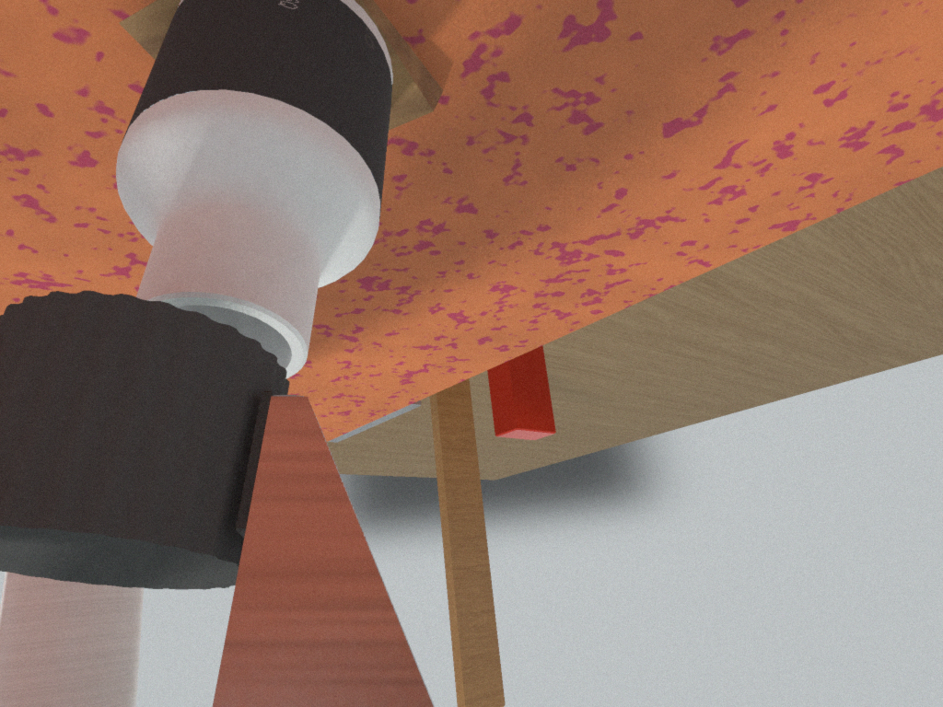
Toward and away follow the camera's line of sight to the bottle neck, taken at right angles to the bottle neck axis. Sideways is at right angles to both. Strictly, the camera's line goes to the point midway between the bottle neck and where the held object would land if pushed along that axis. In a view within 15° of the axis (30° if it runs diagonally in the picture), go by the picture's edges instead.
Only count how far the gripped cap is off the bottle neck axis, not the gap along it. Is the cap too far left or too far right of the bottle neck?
left
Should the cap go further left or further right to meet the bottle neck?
right
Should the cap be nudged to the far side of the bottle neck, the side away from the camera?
Yes
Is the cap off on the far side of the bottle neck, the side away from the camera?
No
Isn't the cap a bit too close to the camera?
Yes
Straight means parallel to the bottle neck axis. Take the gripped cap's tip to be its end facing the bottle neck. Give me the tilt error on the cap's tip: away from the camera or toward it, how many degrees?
Toward the camera, 5°
